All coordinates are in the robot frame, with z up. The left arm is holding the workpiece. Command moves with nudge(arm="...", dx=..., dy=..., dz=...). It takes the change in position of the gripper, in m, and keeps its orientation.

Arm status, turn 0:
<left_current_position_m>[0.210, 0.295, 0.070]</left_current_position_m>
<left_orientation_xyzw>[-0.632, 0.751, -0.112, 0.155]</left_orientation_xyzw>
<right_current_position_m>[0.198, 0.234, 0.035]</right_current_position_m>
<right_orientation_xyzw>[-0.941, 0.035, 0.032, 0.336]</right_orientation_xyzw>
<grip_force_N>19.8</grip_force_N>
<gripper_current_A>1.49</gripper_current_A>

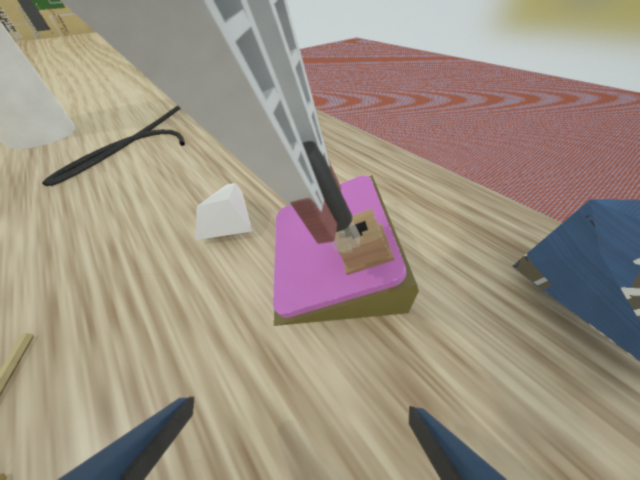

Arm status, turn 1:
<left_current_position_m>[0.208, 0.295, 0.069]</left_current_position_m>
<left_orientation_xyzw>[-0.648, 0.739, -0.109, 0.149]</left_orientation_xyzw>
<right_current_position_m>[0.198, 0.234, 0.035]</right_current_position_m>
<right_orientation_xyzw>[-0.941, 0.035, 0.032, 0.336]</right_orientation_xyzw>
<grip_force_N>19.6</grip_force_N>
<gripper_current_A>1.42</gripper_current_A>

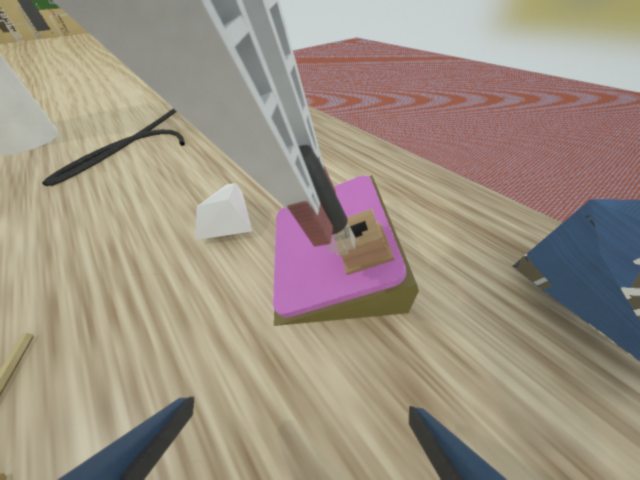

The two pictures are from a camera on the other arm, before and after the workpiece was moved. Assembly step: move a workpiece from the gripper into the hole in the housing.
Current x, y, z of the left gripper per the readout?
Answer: [0.208, 0.295, 0.069]

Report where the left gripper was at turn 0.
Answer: [0.210, 0.295, 0.070]

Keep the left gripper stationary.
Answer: nudge(arm="left", dx=0.000, dy=0.000, dz=0.000)
